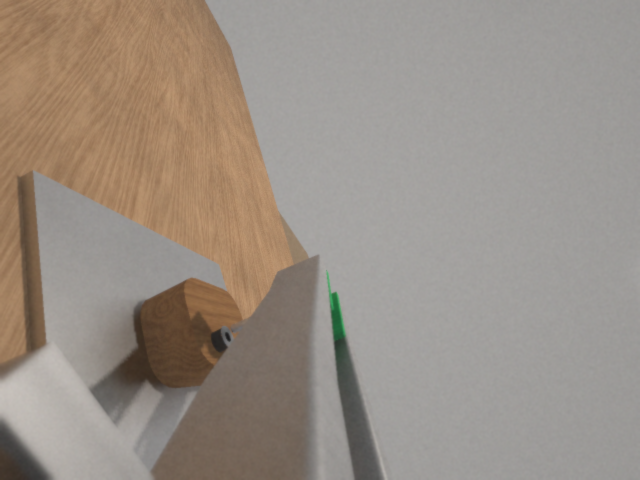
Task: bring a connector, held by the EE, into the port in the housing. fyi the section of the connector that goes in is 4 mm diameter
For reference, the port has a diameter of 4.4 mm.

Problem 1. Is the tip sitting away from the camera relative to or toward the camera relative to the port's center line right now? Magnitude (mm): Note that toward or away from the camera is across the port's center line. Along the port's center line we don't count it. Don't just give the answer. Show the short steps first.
Tip at (232, 329), port at (227, 336)
Gap along the axis ≈ 1.2 mm
Pushed straight in, it lands at (229, 330)
Its miss has a component of 4.2 px away from the camera
Scale that way ≈ 1.03 px/mm
Offset = 4.2 / 1.03 = 4.1 mm
Answer: Away, 4.1 mm

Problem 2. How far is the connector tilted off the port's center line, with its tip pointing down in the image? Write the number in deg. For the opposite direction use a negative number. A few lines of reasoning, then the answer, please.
Tip at (232, 329)
10 mm back along its center line: (253, 320)
If it were straight, that would be at (253, 319)
The difference has a component of 1.0 px down in the image
At about 2.4 px/mm, that's 1.0 / 2.4 = 0.4 mm
Its tail end leans asin(0.4 / 10) = 2° that way, so its tip points up in the image
Answer: -2
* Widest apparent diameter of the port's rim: 11 px
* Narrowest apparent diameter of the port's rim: 5 px
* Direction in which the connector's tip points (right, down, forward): [-0.91, 0.40, 0.07]
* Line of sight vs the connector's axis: 68°
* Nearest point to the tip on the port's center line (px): (230, 335)
